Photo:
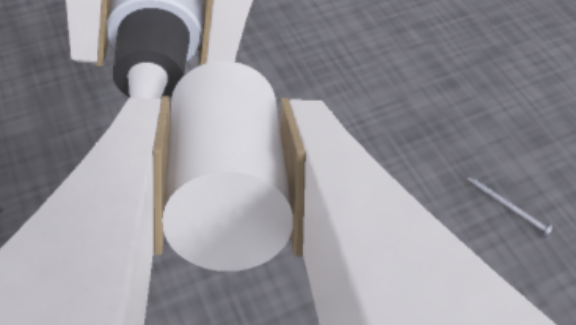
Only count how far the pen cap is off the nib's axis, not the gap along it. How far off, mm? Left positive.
-14.9 mm
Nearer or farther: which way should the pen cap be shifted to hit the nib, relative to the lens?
Farther
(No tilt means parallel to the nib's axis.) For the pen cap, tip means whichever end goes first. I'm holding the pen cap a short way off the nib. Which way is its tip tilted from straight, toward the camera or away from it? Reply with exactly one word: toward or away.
away
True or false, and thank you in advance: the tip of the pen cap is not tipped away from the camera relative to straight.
False
